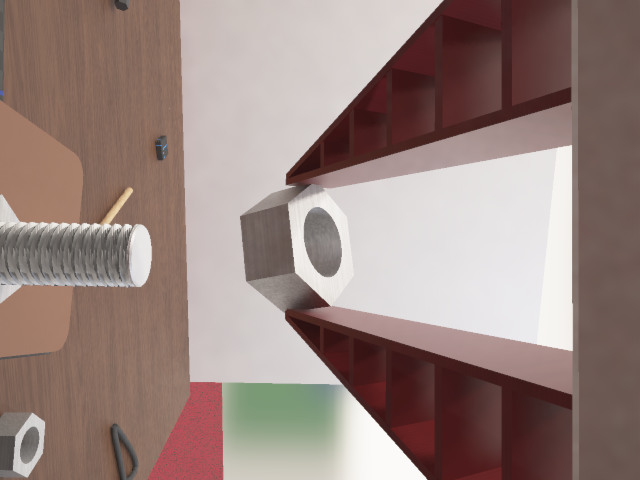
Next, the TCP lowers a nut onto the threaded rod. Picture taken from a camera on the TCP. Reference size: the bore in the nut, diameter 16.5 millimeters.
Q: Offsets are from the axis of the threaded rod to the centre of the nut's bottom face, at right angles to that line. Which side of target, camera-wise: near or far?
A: Near.
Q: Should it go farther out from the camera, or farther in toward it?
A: Farther out from the camera, 2 mm.
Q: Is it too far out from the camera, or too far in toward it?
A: Too far in toward the camera, 2 mm.
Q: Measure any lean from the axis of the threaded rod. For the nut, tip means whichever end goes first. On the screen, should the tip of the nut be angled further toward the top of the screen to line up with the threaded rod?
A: Yes
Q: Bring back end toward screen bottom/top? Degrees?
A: Toward screen bottom, 11°
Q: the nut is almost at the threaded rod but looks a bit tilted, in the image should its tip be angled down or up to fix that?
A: its tip should be angled up.
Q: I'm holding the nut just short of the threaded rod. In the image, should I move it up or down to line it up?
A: down
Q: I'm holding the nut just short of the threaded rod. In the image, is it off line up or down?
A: up
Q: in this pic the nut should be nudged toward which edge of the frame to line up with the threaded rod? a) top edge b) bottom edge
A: b
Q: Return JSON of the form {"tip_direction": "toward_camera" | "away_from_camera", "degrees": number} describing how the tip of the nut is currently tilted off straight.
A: {"tip_direction": "away_from_camera", "degrees": 32}
